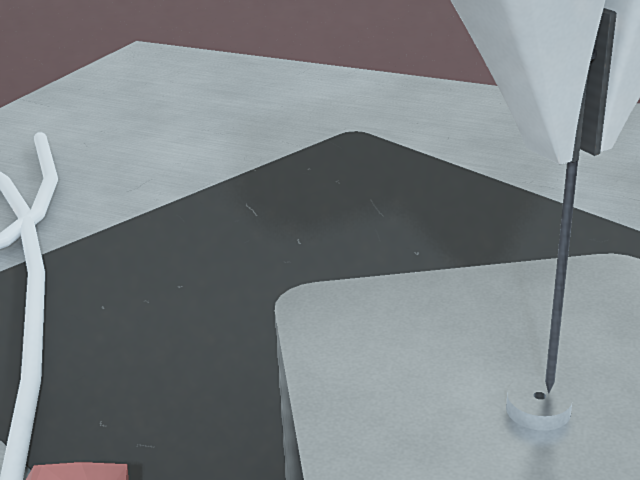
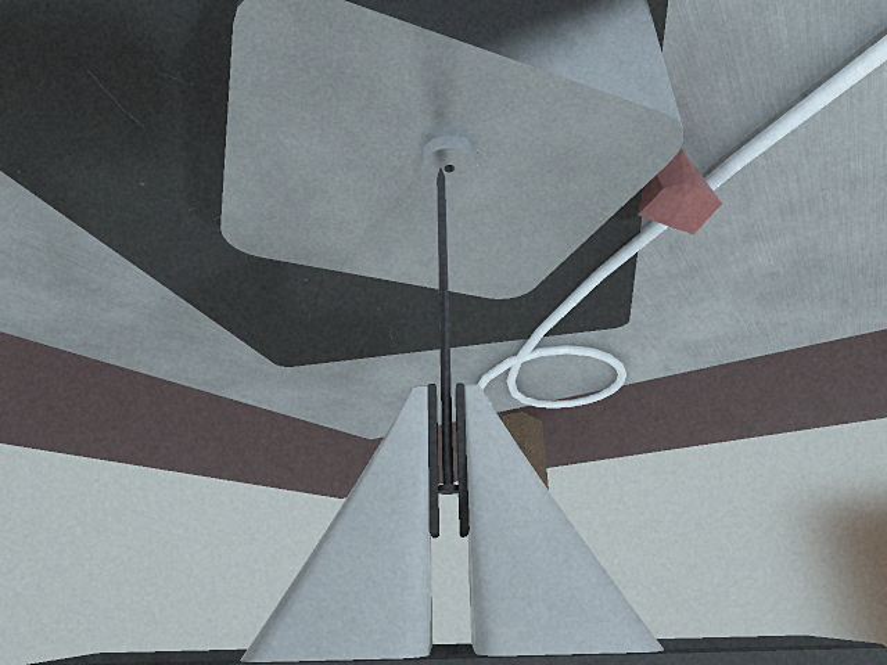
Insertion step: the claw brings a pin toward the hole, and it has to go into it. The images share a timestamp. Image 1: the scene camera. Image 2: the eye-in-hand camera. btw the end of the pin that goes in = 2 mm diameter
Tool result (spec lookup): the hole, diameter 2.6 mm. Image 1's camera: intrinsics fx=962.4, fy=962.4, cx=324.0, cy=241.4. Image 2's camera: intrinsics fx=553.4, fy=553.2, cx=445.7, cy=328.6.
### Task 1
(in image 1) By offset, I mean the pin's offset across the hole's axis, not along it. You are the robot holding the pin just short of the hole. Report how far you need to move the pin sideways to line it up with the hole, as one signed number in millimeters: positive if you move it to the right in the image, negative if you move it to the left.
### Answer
-1.7 mm
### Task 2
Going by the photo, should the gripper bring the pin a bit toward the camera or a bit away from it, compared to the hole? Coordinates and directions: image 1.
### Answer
A bit toward the camera, 1.1 mm.
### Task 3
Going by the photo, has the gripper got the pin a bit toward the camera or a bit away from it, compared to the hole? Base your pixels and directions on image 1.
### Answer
A bit away from the camera, 1.1 mm.
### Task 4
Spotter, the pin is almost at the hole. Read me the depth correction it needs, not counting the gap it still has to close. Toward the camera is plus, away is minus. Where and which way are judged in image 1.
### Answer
+1.1 mm
